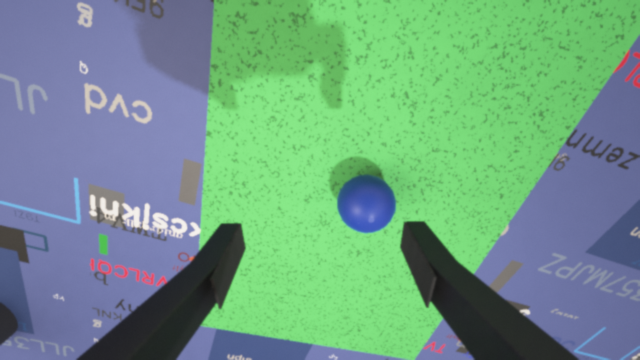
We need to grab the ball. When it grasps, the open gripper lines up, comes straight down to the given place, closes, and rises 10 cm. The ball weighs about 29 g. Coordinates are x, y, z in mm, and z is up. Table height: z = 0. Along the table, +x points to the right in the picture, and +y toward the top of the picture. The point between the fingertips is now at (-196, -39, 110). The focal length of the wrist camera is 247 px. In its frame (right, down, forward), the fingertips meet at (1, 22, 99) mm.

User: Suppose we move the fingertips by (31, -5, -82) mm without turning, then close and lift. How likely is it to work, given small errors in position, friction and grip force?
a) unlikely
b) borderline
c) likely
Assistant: a

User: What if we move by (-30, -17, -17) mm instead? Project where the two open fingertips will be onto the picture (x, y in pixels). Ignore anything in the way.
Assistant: (196, 242) and (324, 241)

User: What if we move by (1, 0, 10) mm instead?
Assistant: (238, 253) and (412, 252)

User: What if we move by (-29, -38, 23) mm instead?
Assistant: (163, 354) and (328, 353)

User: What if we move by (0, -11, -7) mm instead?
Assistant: (251, 247) and (393, 246)
